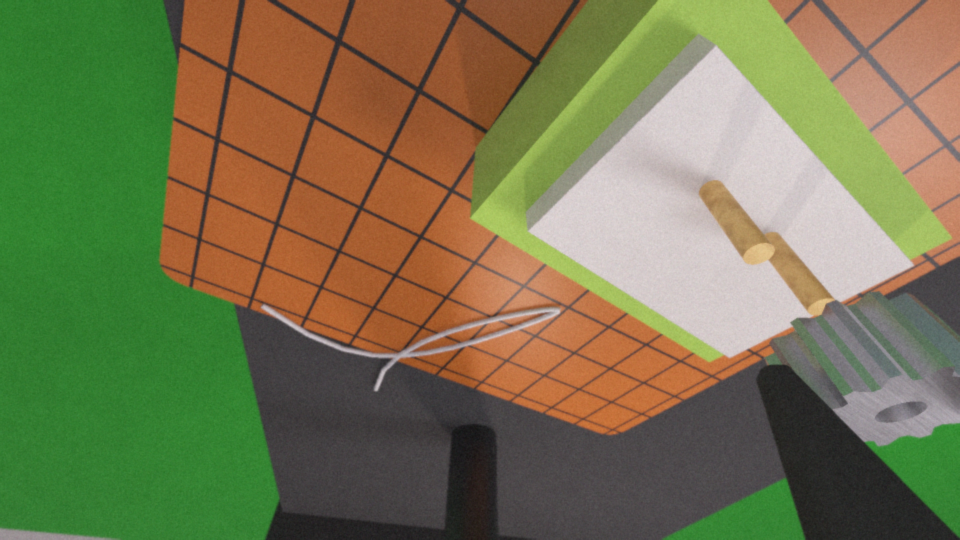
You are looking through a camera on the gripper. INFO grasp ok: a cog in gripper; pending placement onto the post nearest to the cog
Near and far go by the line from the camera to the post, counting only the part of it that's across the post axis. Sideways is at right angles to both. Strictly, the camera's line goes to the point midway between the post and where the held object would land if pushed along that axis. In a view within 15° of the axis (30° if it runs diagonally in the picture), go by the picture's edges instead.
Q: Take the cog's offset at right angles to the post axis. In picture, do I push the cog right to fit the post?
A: No
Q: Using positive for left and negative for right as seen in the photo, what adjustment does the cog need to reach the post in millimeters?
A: +2.9 mm
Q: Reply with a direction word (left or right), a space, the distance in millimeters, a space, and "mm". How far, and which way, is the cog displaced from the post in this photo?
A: right 2.9 mm
